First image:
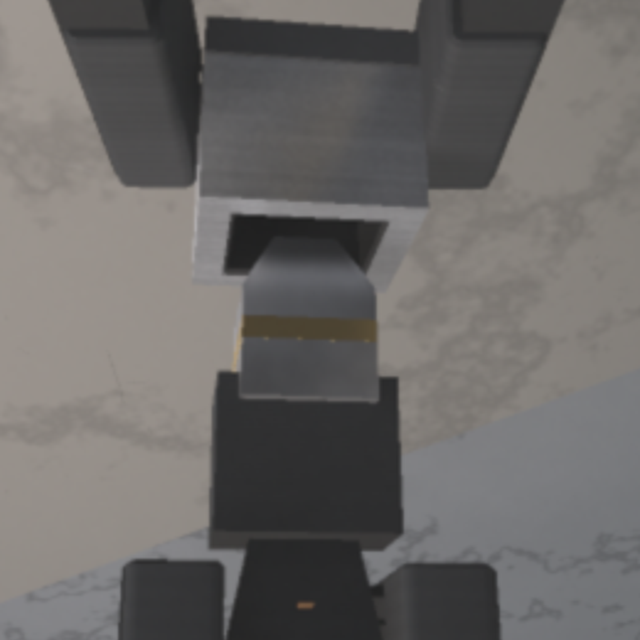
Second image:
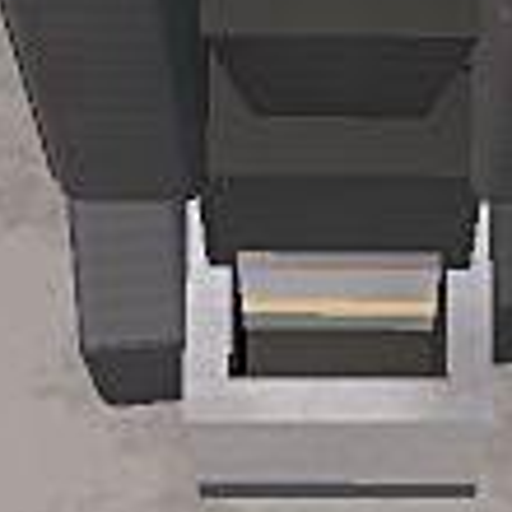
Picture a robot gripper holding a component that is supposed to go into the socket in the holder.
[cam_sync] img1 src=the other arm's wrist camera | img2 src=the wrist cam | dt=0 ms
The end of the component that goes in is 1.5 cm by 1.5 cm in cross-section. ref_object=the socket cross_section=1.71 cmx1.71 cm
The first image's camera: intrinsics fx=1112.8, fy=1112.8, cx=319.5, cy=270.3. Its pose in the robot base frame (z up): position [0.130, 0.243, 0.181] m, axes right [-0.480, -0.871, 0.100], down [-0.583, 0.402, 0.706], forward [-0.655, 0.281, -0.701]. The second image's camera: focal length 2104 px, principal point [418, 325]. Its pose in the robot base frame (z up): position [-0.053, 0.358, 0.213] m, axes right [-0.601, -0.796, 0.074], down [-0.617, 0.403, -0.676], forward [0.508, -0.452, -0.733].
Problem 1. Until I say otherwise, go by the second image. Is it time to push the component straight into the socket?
Yes. It's lined up and straight, so push it straight in.
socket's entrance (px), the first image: [301, 249]
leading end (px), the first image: [301, 250]
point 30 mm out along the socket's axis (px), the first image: [302, 497]
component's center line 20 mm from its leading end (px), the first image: [302, 411]
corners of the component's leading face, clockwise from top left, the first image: [274, 236], [336, 239], [327, 263], [268, 261]
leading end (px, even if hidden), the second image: [339, 276]
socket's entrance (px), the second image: [339, 277]
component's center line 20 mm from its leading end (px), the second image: [339, 180]
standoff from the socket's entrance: 0.2 mm
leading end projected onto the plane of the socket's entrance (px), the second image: [339, 277]
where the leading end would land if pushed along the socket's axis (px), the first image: [301, 249]
